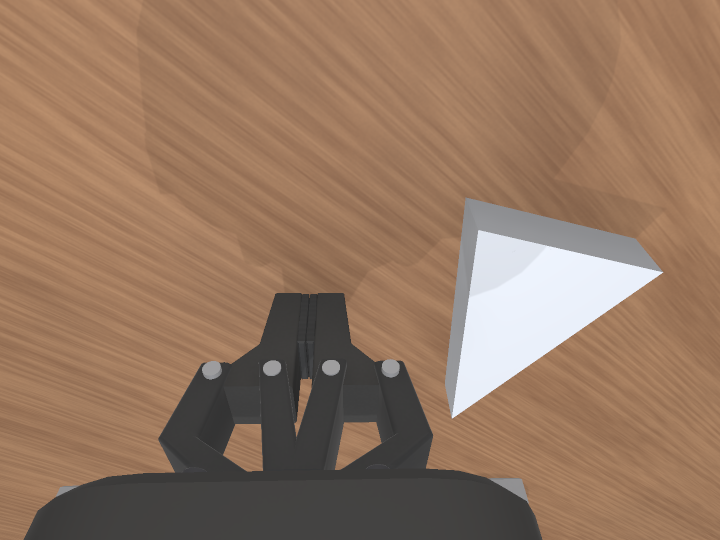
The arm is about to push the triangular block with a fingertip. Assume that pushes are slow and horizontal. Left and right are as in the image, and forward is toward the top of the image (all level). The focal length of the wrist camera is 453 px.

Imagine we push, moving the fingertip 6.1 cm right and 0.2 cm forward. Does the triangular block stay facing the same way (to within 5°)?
Yes.
